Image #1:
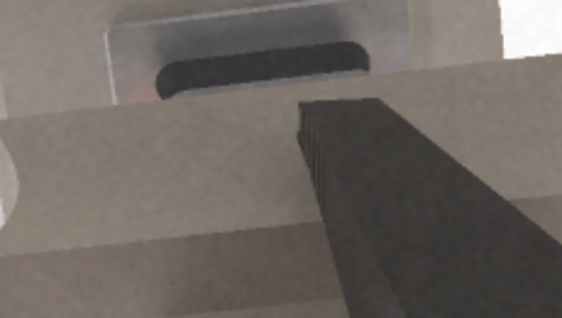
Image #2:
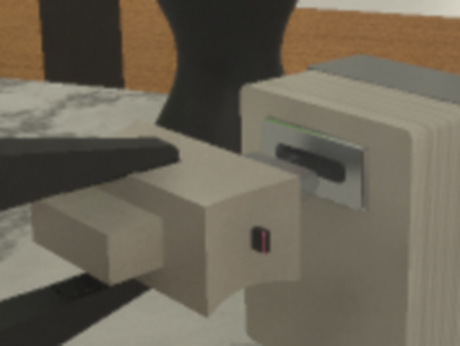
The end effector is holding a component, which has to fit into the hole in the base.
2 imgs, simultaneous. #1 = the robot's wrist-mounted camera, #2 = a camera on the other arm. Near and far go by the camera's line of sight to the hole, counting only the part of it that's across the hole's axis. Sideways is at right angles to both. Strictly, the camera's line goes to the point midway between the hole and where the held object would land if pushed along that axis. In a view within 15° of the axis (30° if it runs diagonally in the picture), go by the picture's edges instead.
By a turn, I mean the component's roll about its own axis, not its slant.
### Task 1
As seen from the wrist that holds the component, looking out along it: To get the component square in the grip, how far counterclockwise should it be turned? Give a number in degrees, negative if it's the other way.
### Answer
-4
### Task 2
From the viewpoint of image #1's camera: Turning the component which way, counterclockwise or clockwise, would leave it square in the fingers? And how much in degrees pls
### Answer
4° clockwise
